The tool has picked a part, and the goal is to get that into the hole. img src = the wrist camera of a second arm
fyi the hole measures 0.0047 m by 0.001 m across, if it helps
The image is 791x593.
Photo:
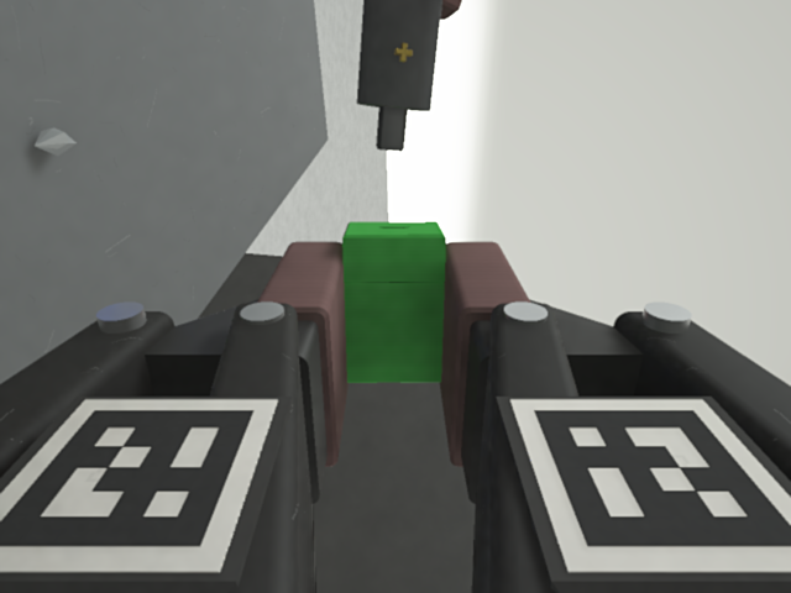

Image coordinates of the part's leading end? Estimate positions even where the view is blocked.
(390, 150)
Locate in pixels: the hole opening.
(393, 227)
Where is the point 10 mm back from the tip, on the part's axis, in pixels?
(396, 79)
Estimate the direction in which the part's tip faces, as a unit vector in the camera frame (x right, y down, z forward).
[-0.09, 0.95, 0.29]
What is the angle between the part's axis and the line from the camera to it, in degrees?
89.4
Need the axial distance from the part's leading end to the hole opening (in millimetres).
11.4
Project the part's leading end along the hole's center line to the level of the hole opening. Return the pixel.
(390, 225)
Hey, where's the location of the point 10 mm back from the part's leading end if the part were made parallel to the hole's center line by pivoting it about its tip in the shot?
(389, 78)
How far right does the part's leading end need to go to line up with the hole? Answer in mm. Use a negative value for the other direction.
0.5
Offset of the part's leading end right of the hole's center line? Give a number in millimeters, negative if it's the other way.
-0.5
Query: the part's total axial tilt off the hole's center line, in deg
5.8
